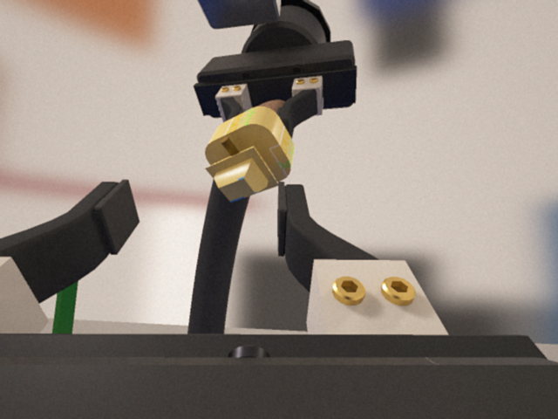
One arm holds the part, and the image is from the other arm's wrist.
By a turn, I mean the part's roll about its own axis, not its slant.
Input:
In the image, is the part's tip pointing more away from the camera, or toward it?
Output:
toward
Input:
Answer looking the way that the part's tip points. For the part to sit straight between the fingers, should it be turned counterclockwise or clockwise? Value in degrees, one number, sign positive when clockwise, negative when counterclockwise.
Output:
-20.9
